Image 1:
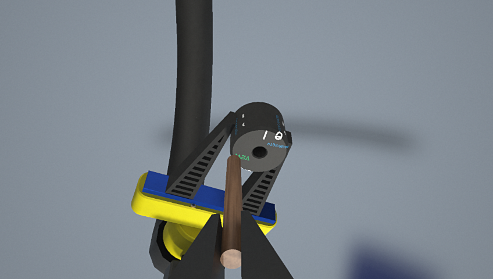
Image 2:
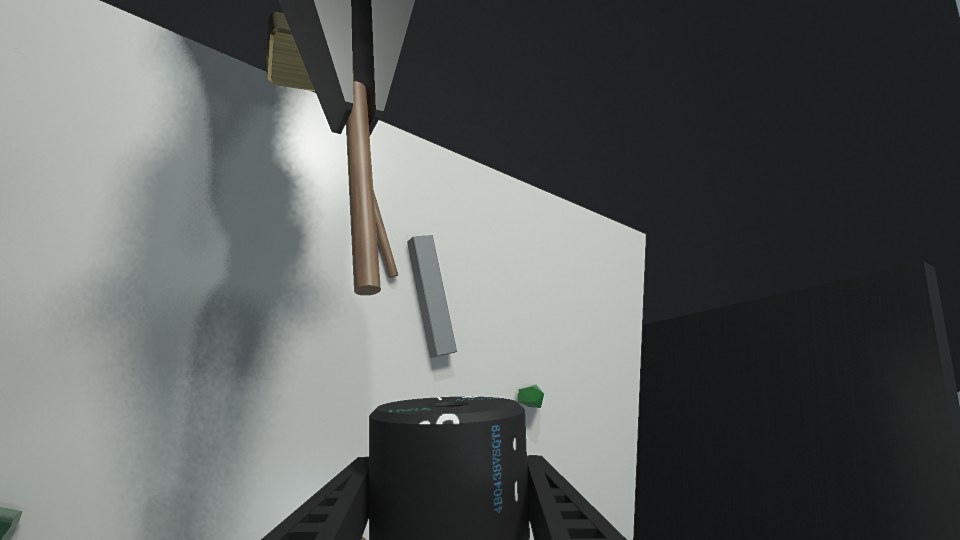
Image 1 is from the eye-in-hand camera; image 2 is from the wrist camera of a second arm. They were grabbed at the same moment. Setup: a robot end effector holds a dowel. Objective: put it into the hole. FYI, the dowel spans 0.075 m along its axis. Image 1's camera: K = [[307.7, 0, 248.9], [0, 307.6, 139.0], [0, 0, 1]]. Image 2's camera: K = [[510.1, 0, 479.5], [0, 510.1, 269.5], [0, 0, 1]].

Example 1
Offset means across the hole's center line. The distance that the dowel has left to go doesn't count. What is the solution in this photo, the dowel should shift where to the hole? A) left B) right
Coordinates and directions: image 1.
B
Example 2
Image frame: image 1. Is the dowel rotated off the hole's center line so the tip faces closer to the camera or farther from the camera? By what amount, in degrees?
Farther, 18 deg
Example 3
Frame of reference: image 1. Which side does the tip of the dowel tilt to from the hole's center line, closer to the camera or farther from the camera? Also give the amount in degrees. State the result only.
Farther, 18 deg
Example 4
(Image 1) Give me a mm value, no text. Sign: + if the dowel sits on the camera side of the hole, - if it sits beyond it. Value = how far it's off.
20.0
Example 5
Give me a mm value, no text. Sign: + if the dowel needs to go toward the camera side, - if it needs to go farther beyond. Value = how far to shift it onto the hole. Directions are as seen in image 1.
-20.0
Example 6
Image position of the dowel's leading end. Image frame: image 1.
(233, 161)
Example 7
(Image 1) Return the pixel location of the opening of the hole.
(259, 152)
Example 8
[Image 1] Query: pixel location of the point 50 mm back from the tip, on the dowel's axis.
(233, 213)
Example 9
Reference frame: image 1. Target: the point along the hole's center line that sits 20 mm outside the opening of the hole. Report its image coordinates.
(261, 173)
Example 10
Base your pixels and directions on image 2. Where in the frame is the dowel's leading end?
(367, 290)
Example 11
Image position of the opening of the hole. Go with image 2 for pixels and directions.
(448, 404)
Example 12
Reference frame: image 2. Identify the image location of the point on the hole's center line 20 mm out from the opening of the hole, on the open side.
(446, 324)
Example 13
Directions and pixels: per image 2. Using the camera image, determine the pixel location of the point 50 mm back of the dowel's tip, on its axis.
(358, 147)
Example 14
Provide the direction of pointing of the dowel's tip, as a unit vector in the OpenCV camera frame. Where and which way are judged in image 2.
[0.15, 0.90, -0.41]
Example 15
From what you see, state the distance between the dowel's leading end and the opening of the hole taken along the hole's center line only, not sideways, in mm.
30.4 mm
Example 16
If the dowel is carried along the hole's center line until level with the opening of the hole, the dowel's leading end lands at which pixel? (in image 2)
(367, 401)
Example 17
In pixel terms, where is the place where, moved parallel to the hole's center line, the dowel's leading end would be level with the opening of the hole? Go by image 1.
(234, 128)
